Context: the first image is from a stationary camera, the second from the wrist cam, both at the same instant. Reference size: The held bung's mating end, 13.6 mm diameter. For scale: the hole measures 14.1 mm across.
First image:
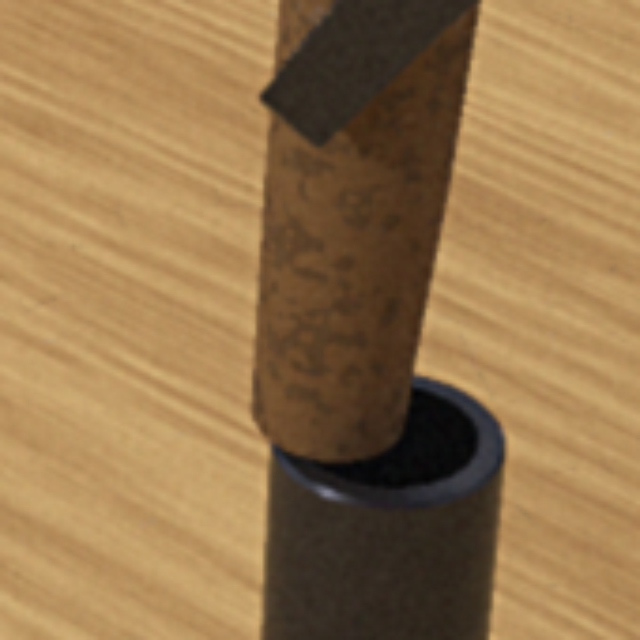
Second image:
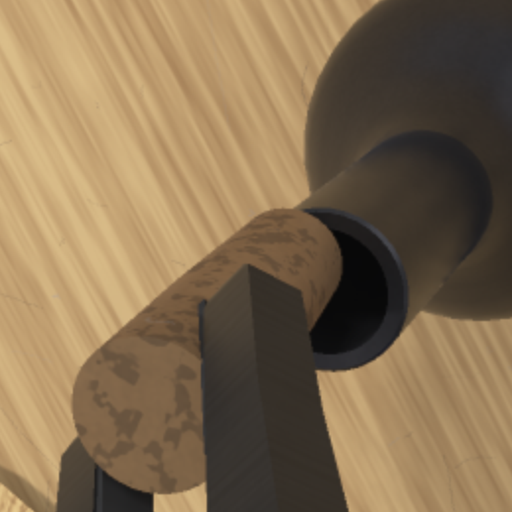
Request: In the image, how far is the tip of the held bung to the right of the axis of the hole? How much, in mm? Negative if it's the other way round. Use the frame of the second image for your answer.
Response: -4

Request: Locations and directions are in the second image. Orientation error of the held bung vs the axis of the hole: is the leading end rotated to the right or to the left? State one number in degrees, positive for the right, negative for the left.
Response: -2.5

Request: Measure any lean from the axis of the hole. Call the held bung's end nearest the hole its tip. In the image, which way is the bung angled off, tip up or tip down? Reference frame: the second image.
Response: Tip up

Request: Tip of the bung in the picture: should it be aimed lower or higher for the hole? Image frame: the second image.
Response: lower

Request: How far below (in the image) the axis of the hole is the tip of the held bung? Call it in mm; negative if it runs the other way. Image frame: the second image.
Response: -3

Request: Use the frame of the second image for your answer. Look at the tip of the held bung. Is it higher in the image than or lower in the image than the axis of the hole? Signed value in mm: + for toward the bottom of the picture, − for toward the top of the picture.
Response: -3

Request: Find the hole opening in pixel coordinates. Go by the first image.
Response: (388, 434)

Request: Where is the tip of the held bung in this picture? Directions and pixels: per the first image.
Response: (327, 414)

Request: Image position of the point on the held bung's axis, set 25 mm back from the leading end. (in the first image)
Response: (362, 139)

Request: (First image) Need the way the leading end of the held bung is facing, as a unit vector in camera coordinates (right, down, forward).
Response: [-0.12, 0.82, 0.55]

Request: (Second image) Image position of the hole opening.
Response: (324, 291)

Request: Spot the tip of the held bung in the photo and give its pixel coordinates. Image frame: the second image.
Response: (288, 261)

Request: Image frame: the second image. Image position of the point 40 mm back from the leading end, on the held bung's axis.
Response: (160, 405)

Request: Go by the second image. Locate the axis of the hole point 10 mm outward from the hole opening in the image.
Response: (295, 319)

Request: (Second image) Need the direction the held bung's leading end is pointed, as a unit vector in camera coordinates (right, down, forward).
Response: [0.36, -0.36, 0.86]

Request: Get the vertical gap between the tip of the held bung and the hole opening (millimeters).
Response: 1 mm

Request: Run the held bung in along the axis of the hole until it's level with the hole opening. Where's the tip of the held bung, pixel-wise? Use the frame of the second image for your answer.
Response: (289, 260)

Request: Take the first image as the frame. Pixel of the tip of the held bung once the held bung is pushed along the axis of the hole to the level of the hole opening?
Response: (327, 420)
